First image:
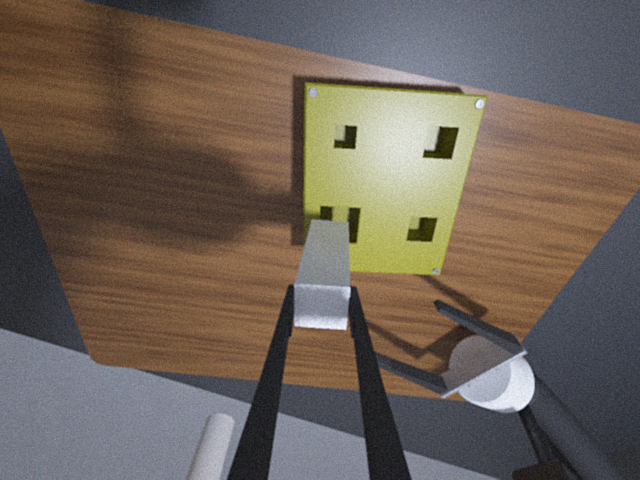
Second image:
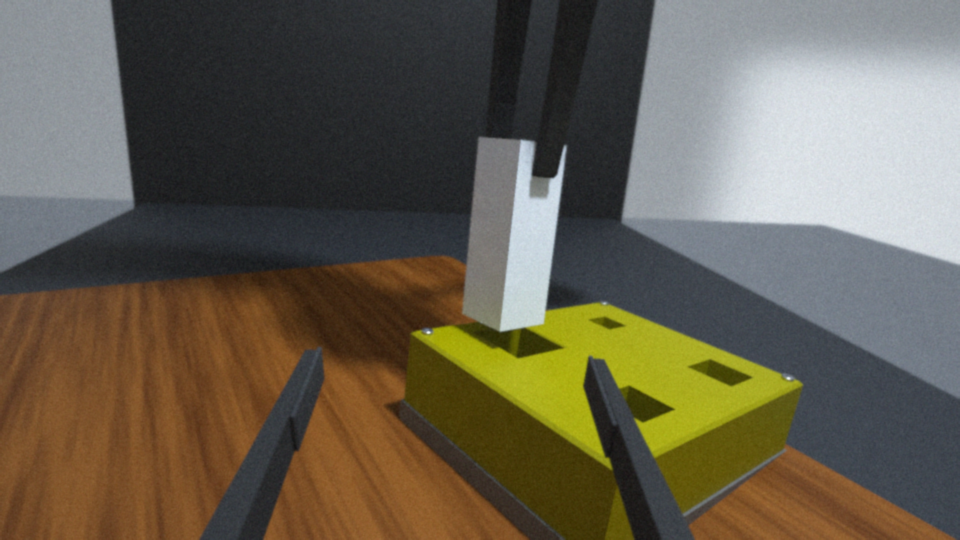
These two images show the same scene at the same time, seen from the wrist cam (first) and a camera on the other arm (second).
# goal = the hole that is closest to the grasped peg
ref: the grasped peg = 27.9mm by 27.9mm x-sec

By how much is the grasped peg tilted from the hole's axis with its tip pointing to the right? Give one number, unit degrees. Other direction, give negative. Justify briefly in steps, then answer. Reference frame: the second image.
Tip at (502, 318)
50 mm back along its center line: (514, 215)
If it were straight, that would be at (517, 216)
The difference has a component of 3.8 px to the left
At about 2.17 px/mm, that's 3.8 / 2.17 = 1.8 mm
Its tail end leans asin(1.8 / 50) = 2° that way, so its tip points to the right
=> 2
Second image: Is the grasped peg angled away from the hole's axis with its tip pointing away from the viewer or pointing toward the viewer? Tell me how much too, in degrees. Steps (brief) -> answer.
If it were straight, the grasped peg would be seen about 71° from end-on
It's seen about 73° from end-on
Its tail end leans 73 - 71 = 2° away from the viewer, so its tip points toward the viewer
=> Toward, 2°
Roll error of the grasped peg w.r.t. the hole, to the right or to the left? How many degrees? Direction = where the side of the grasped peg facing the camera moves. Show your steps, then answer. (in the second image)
Across its tip, its midline runs from (480, 322) to (523, 315)
Matched to the hole, that would run from (480, 322) to (523, 315)
So it's rolled about 0°
=> 0°
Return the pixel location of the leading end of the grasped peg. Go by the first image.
(329, 237)
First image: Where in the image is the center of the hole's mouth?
(339, 225)
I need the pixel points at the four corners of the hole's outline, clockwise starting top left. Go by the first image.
(320, 206), (360, 208), (356, 243), (318, 242)
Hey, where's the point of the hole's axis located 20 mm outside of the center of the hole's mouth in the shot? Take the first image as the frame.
(339, 236)
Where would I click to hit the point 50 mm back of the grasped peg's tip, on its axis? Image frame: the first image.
(325, 272)
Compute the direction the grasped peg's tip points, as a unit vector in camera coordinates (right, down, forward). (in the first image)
[0.03, -0.45, 0.89]
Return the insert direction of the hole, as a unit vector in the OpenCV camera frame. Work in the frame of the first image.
[-0.02, -0.45, 0.89]
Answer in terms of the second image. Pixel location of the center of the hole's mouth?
(520, 339)
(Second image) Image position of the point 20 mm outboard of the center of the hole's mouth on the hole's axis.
(526, 300)
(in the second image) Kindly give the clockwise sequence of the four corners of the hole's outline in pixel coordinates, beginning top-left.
(474, 332), (521, 324), (565, 347), (518, 357)
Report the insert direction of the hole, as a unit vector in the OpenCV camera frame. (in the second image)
[-0.13, 0.96, 0.25]
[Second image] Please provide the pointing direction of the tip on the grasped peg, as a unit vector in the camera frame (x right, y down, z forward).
[-0.10, 0.97, 0.21]
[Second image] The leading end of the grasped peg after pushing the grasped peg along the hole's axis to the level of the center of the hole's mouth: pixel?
(500, 335)
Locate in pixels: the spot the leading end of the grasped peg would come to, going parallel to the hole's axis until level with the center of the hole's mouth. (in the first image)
(329, 232)
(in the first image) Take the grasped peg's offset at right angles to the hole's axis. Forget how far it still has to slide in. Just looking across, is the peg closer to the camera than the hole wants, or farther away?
farther away
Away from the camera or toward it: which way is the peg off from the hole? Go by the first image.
away
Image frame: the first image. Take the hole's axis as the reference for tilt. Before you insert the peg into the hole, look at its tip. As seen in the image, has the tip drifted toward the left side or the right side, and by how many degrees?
The right side, 3 degrees
